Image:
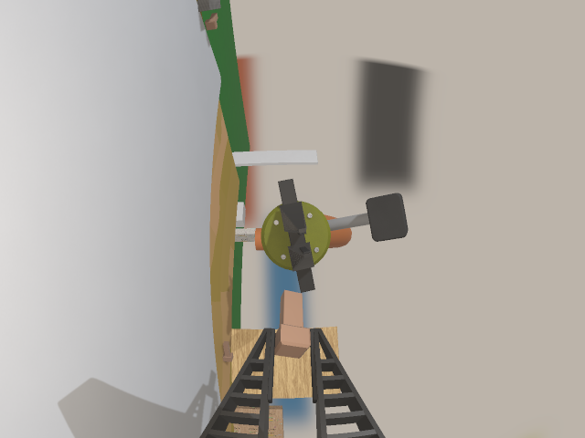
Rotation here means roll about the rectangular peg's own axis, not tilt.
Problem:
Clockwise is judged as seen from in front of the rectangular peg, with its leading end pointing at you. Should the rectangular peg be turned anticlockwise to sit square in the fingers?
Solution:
No
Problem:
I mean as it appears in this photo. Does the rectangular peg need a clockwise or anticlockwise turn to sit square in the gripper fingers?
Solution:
Anticlockwise
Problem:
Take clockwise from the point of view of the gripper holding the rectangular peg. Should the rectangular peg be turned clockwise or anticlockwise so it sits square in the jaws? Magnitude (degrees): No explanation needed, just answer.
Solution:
Anticlockwise, 18°
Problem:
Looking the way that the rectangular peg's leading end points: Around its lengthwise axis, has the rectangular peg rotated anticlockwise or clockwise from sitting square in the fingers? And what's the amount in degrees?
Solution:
Clockwise, 18°
